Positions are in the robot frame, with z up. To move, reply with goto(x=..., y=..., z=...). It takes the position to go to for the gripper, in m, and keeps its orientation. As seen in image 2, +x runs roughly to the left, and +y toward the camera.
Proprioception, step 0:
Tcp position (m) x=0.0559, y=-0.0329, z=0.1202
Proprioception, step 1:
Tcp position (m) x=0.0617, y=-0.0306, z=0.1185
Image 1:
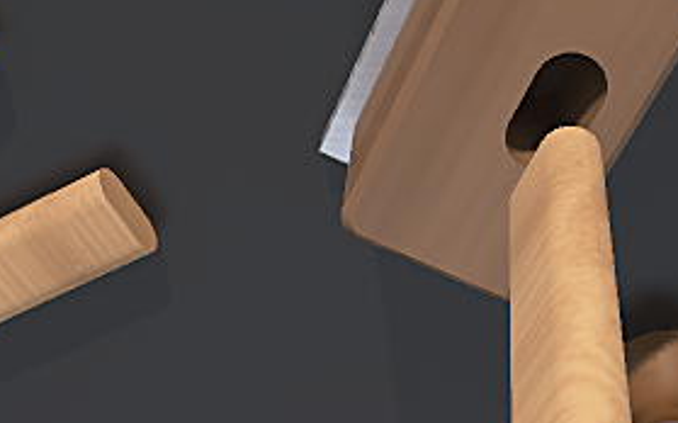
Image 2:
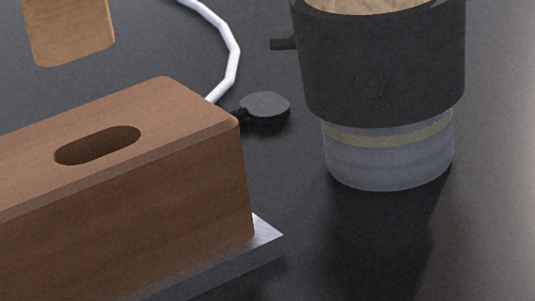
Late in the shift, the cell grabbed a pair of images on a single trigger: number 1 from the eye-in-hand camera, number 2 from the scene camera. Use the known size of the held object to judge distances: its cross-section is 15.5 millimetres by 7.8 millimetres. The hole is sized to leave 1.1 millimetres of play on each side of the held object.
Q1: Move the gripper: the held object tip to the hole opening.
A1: goto(x=0.0615, y=-0.0297, z=0.0993)
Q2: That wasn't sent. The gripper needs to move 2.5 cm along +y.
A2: goto(x=0.0617, y=-0.0056, z=0.1185)
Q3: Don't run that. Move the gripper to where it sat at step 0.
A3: goto(x=0.0559, y=-0.0329, z=0.1202)
